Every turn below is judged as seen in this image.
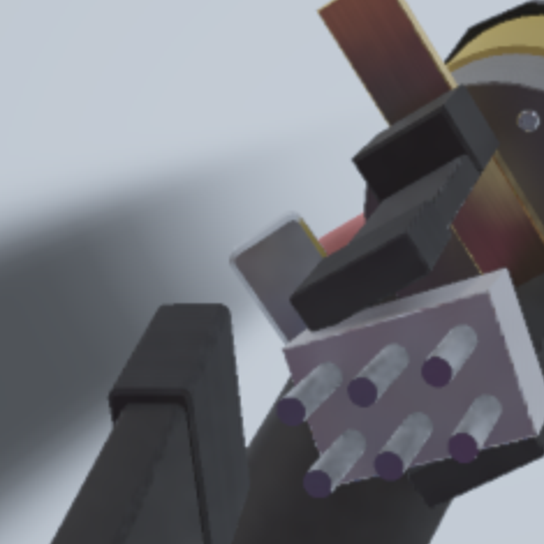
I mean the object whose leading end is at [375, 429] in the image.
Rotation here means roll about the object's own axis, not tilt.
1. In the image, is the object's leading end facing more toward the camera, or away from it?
Toward
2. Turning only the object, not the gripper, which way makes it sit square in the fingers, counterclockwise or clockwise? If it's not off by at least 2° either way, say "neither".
Counterclockwise
